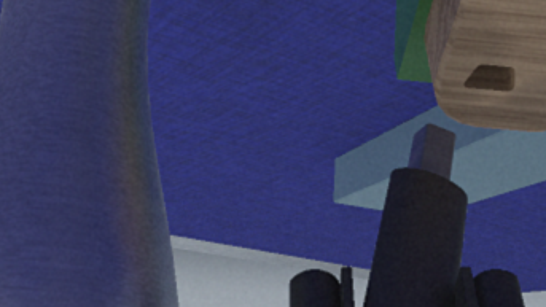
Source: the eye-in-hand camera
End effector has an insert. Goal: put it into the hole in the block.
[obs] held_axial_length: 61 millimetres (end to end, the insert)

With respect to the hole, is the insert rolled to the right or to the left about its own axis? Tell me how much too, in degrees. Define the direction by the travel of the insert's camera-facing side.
10.1 degrees right
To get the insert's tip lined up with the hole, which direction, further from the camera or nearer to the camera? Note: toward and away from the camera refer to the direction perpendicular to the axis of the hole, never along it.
nearer
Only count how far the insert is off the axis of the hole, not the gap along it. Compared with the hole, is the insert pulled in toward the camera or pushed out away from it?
Pushed out
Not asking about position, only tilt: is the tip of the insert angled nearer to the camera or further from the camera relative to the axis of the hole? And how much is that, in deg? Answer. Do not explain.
6.2 degrees further
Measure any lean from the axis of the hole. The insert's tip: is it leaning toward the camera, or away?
away
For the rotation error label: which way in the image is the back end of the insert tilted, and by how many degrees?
Left, 11.8°
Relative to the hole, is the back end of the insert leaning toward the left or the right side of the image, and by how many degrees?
Toward the left side, 11.8 degrees
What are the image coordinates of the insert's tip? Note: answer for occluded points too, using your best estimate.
(437, 135)
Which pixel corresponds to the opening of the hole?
(492, 77)
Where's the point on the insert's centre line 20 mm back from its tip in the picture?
(426, 203)
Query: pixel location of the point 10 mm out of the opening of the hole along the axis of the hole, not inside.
(501, 112)
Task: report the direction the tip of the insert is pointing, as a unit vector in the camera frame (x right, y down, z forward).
[0.23, -0.74, 0.64]
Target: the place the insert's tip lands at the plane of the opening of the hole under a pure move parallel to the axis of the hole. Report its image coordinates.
(436, 131)
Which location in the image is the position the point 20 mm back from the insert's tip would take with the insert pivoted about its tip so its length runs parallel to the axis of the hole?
(451, 207)
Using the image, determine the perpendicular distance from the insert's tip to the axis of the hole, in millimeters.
15.7
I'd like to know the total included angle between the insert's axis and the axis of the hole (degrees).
13.3
